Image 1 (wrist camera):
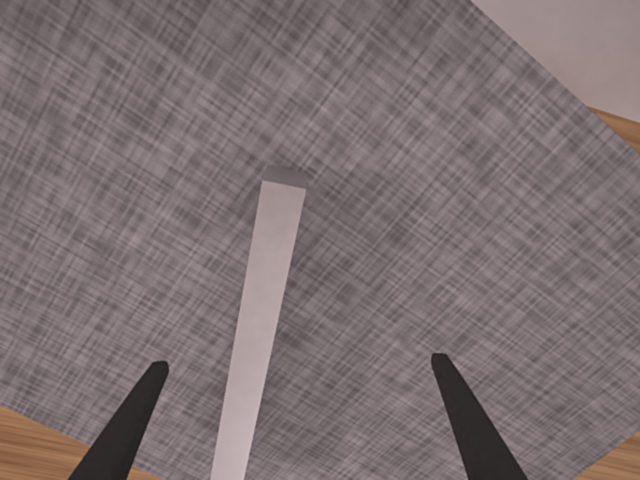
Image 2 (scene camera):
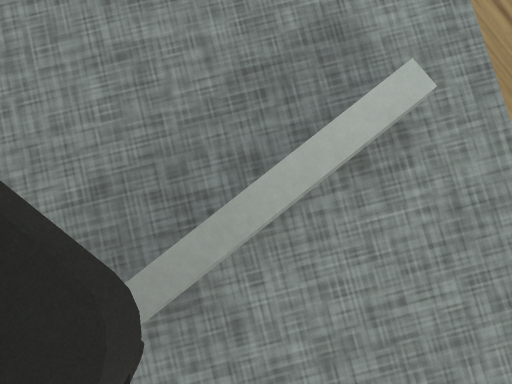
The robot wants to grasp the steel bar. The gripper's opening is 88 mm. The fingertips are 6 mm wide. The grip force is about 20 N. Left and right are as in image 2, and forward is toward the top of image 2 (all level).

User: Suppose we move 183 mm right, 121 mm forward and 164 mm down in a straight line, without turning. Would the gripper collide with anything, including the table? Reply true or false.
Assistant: false
